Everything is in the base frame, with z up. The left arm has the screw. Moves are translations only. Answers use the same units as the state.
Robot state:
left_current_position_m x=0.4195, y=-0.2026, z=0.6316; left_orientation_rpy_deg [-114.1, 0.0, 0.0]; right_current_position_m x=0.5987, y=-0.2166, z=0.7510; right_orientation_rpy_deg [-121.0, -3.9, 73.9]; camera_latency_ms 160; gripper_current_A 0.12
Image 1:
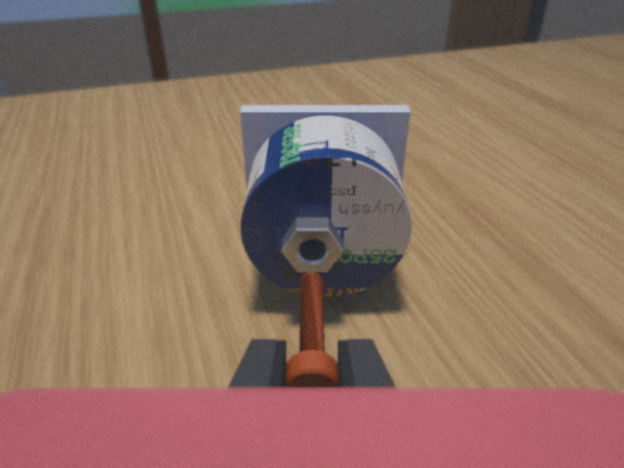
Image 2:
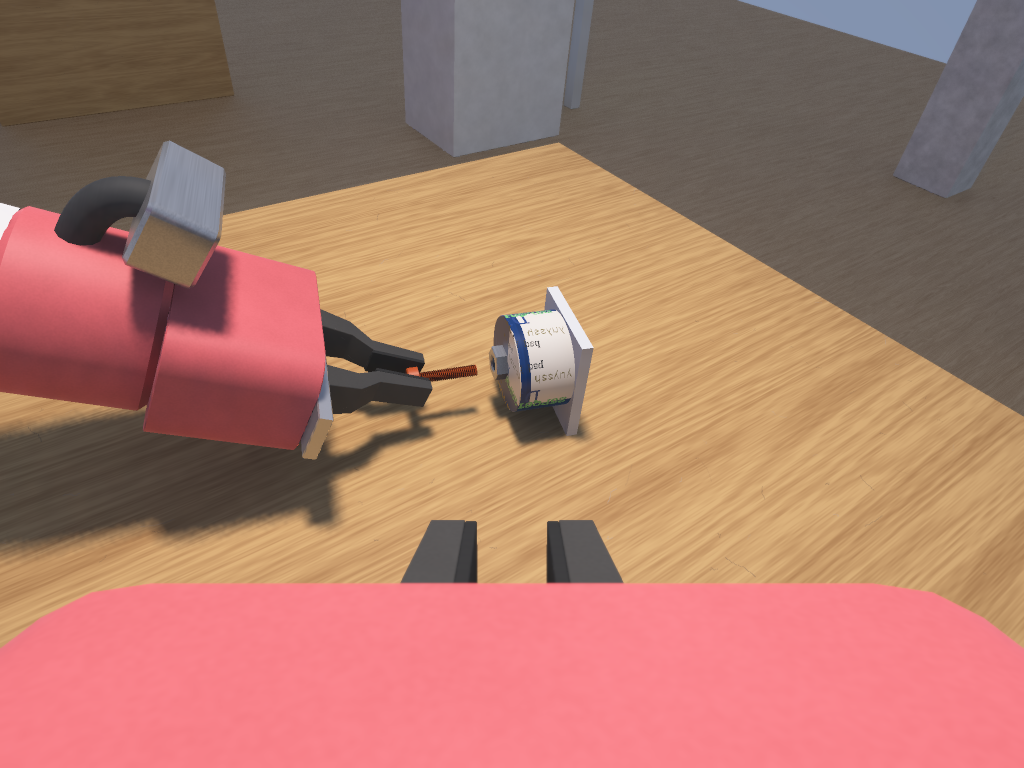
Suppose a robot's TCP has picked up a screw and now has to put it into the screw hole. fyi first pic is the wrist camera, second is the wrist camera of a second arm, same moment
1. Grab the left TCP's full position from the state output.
x=0.4195, y=-0.2026, z=0.6316
